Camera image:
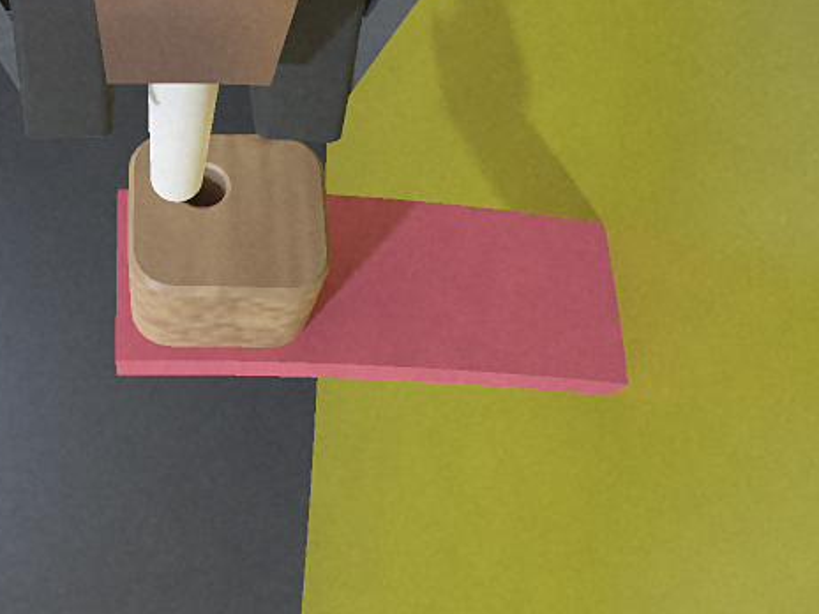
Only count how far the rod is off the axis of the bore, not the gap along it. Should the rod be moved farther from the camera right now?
Yes
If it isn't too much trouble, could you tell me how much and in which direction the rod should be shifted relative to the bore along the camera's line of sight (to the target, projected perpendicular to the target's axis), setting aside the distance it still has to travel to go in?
5 mm away from the camera
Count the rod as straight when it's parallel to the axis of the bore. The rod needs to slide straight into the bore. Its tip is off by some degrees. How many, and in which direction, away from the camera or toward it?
14 degrees, away from the camera.
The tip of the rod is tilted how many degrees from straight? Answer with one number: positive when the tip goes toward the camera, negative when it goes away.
-14°
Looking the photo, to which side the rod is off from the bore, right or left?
Left
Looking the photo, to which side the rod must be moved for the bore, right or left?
Right
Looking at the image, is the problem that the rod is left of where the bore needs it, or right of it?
It's left of it.
